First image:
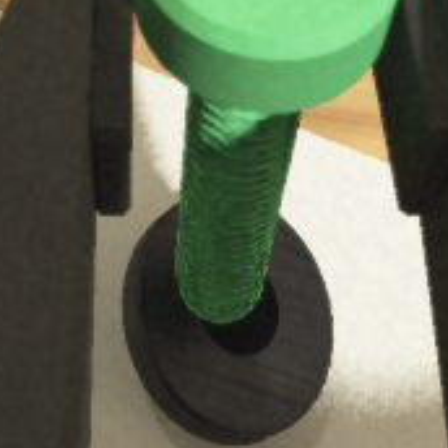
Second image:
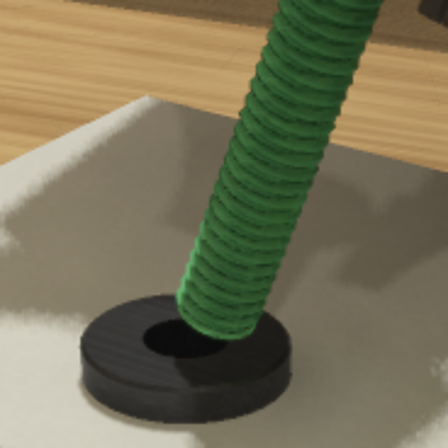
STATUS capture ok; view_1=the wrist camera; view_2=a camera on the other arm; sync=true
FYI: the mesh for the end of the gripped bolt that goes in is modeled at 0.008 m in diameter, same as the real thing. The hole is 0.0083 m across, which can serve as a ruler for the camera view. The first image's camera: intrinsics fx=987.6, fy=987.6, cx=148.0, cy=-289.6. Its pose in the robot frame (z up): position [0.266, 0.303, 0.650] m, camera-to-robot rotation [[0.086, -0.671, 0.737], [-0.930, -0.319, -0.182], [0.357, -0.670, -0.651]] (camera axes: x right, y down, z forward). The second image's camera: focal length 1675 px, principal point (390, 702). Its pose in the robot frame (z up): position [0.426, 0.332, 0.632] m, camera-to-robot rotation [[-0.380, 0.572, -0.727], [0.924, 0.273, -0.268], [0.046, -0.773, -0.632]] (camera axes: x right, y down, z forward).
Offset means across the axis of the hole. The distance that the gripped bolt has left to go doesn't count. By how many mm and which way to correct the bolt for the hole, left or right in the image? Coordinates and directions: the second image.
2.8 mm left
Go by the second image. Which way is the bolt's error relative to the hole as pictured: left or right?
Right
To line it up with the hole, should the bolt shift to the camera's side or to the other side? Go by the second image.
the other side
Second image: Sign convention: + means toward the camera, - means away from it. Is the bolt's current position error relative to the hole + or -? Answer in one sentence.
The error is +.
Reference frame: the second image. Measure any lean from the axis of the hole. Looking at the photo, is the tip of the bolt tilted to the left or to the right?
To the left.
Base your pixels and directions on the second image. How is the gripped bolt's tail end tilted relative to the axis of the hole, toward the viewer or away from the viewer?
Toward
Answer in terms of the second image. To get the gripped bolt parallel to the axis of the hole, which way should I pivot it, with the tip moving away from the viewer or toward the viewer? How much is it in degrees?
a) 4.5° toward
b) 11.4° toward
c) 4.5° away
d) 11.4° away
b
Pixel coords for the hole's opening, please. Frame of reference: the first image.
(238, 303)
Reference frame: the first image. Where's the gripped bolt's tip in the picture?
(218, 275)
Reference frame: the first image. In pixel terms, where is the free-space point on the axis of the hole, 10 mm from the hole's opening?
(286, 271)
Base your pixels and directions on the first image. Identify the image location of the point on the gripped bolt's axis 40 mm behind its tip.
(253, 32)
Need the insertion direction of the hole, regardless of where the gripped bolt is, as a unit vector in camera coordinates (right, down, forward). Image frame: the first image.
[-0.36, 0.67, 0.65]
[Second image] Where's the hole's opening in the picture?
(186, 338)
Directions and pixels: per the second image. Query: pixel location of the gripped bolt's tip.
(215, 313)
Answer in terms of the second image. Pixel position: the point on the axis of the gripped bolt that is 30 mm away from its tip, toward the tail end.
(322, 25)
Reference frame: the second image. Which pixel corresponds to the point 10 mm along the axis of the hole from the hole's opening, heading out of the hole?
(182, 239)
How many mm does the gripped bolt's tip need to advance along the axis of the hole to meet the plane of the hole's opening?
3.6 mm
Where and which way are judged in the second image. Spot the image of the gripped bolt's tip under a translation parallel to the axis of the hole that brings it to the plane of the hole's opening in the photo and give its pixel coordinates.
(216, 349)
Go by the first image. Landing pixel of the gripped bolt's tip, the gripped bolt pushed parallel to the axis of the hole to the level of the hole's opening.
(203, 287)
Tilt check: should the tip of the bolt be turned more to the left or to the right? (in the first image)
left
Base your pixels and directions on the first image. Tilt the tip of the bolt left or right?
Left
